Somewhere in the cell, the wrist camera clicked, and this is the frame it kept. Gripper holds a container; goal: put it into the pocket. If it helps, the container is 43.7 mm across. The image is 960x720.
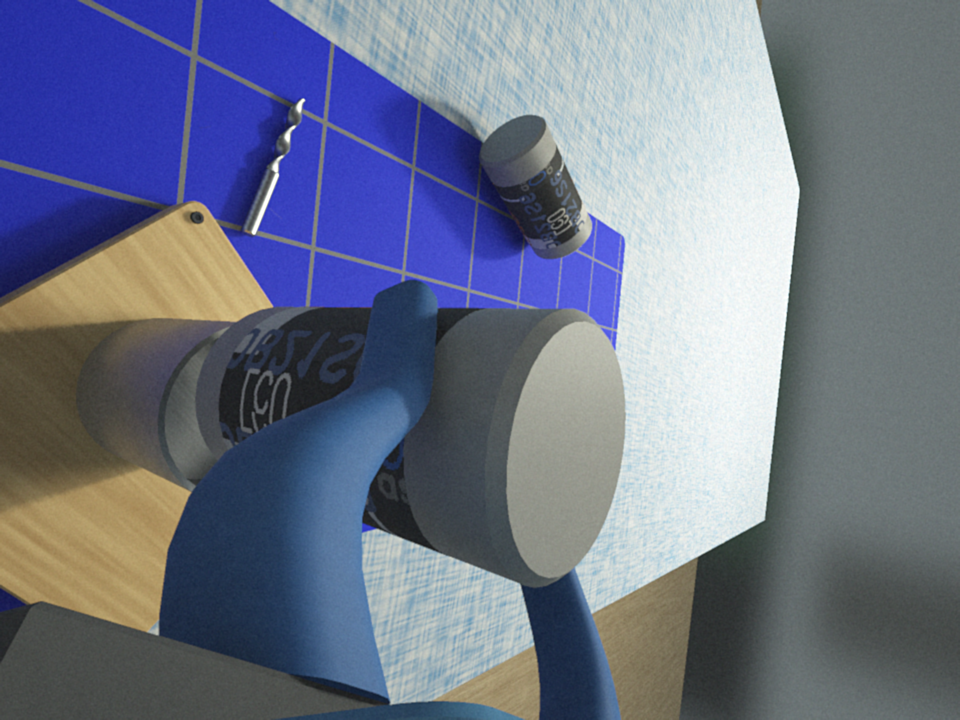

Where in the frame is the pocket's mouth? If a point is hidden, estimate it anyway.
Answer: x=256, y=413

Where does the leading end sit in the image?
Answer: x=281, y=393

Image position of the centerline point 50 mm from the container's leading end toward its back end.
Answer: x=425, y=419

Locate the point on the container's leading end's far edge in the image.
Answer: x=341, y=407

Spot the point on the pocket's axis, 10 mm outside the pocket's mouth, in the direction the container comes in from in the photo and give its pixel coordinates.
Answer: x=277, y=418

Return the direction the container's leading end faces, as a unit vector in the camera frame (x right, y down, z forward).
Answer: [-0.80, -0.07, 0.60]

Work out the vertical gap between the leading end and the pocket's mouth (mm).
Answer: 10 mm

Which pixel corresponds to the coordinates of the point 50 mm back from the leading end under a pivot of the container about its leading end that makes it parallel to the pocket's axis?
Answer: x=425, y=421

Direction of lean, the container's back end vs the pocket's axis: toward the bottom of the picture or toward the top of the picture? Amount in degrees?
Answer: 0°
